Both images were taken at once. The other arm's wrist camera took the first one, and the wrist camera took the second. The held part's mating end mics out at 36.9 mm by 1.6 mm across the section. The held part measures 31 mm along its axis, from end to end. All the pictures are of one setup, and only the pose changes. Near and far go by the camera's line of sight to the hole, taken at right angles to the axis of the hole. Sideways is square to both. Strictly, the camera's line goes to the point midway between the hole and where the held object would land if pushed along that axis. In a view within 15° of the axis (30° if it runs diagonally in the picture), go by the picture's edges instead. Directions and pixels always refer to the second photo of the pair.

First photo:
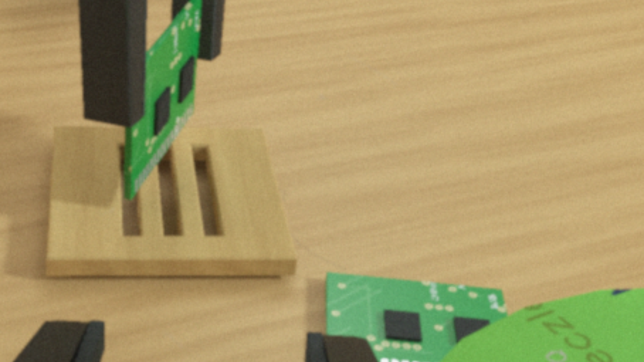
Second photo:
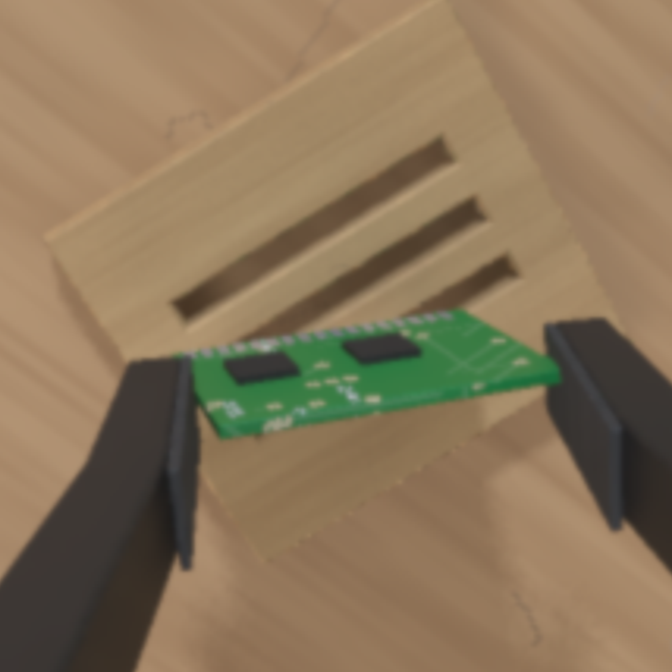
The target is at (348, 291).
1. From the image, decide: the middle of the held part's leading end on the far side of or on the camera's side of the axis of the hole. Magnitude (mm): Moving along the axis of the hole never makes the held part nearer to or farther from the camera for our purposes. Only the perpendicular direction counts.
Far side, 1.5 mm

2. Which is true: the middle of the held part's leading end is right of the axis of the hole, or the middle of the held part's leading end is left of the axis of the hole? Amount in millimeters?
Left, 5.9 mm

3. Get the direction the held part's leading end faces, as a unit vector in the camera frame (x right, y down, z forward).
[-0.23, -0.22, 0.95]

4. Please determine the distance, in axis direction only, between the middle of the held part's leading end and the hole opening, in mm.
5.0 mm

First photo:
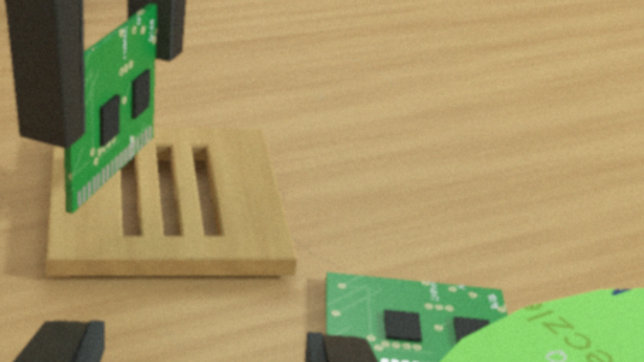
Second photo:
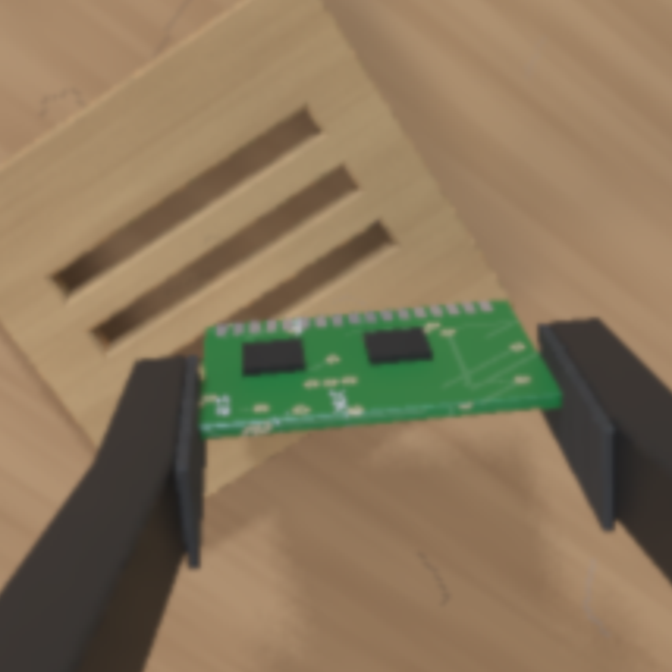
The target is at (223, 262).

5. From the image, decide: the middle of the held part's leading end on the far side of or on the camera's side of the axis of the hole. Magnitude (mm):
Far side, 6.7 mm

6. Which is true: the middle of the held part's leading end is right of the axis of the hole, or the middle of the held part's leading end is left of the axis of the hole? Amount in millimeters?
Right, 15.5 mm

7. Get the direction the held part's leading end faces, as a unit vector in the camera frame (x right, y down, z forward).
[-0.03, -0.33, 0.94]

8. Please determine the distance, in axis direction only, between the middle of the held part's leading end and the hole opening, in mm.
9.9 mm

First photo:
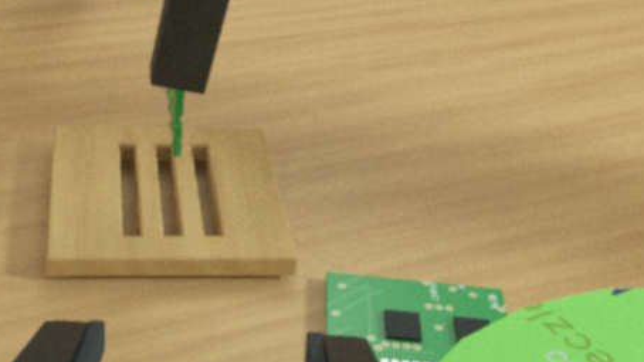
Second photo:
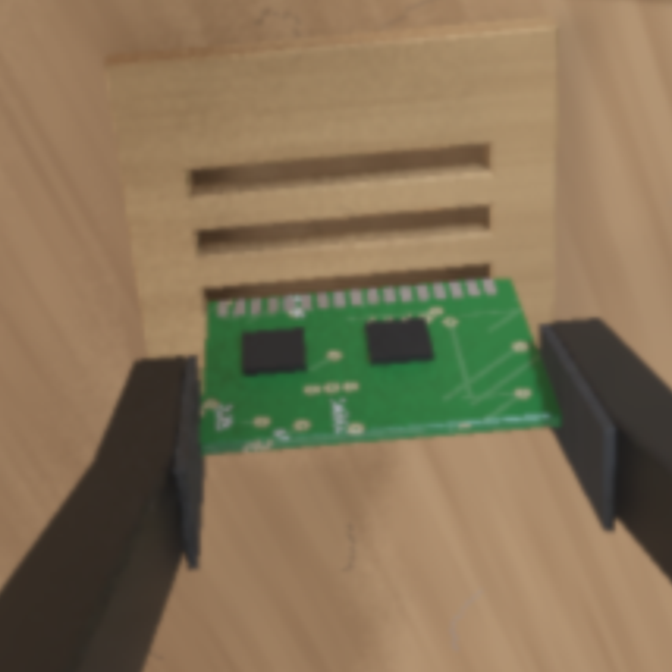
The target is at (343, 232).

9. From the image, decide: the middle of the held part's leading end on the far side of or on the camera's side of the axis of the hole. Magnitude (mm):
Camera's side, 0.1 mm

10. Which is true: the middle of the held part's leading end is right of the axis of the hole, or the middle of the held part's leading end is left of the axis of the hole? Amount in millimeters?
Right, 0.7 mm

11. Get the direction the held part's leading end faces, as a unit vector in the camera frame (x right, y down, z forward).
[-0.03, -0.49, 0.87]

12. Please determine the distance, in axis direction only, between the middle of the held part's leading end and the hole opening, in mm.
18.4 mm

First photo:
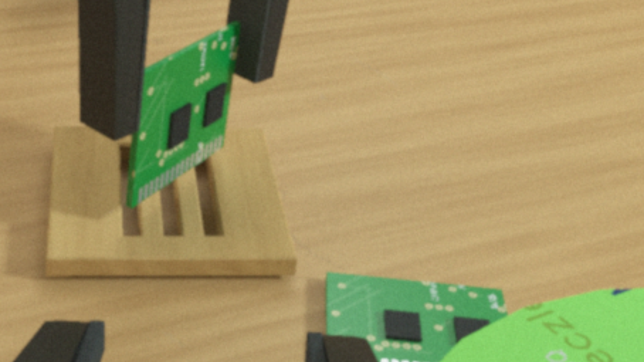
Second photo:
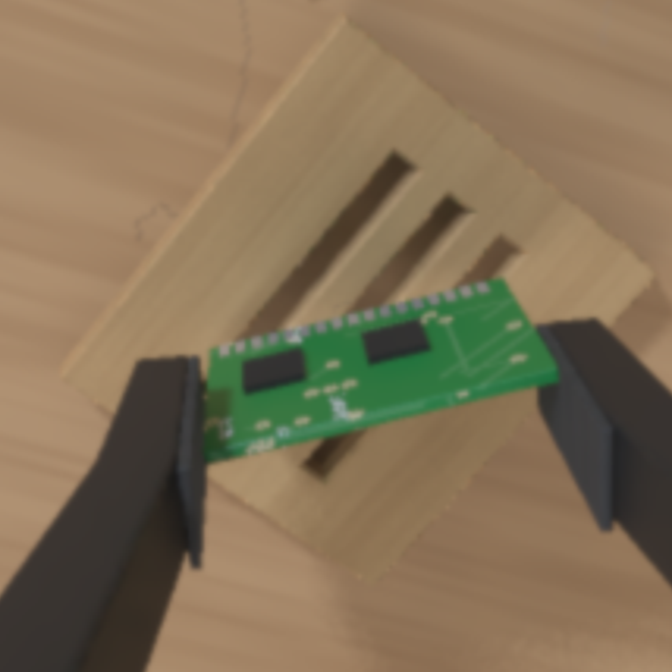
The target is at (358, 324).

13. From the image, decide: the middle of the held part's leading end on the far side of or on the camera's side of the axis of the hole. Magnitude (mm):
Camera's side, 2.3 mm

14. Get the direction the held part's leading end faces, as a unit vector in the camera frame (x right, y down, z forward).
[-0.03, -0.33, 0.94]

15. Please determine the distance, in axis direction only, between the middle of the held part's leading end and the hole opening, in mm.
3.7 mm

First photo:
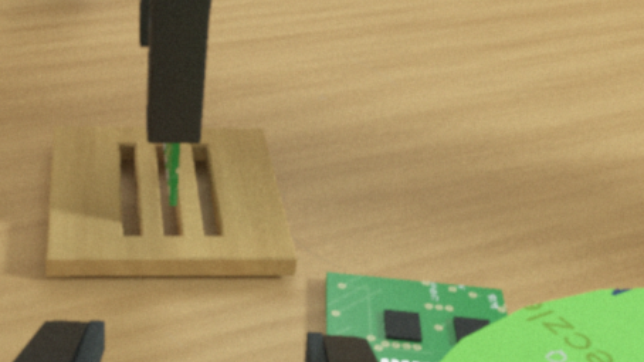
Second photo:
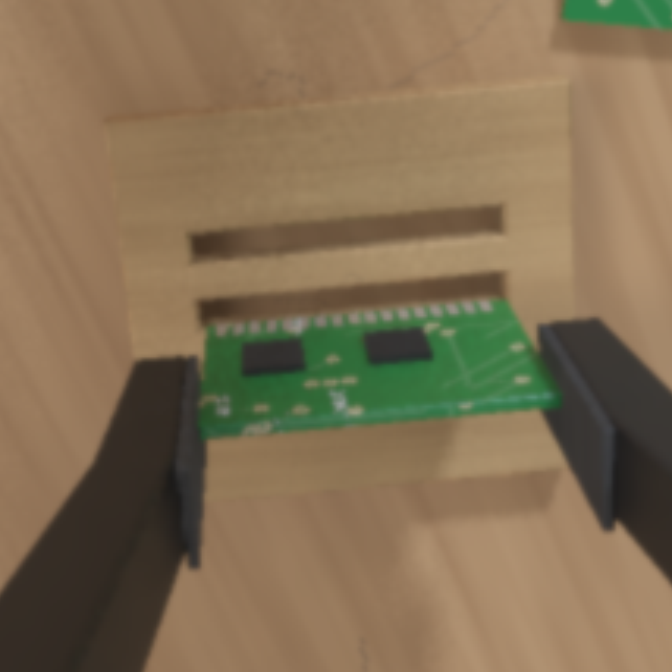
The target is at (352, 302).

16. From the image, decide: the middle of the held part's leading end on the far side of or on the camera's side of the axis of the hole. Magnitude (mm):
0.0 mm

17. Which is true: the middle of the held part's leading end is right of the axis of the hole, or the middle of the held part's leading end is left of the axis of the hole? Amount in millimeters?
0.0 mm

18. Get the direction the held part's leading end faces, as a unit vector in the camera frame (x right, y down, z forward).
[-0.03, -0.33, 0.94]

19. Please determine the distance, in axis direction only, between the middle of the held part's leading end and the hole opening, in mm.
6.4 mm

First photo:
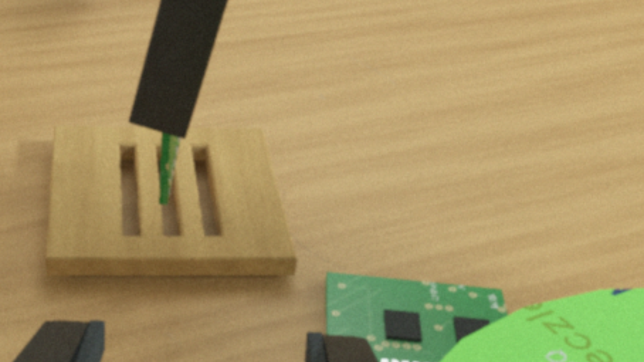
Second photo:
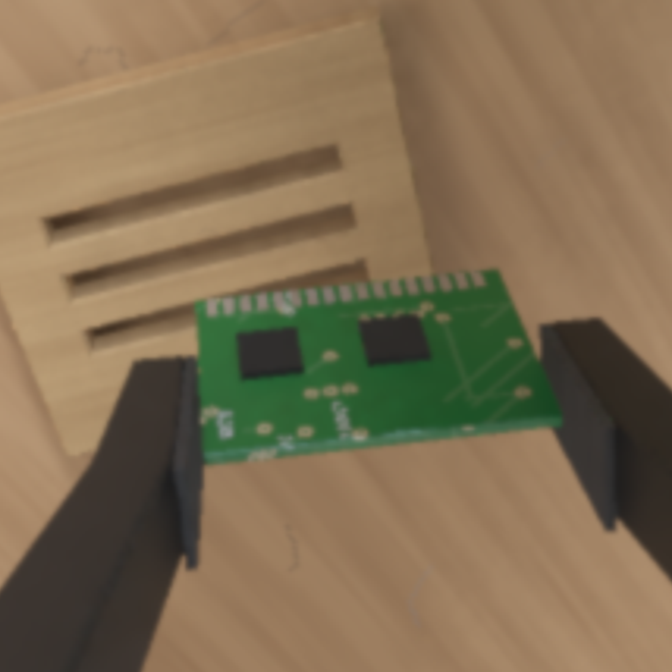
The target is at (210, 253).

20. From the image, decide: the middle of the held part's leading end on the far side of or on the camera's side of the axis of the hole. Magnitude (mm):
Camera's side, 1.4 mm

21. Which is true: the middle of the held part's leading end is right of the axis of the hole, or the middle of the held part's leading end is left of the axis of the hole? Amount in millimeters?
Right, 16.3 mm

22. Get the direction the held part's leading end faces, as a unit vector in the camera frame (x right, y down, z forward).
[-0.09, -0.52, 0.85]

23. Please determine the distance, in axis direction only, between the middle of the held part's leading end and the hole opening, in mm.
16.9 mm
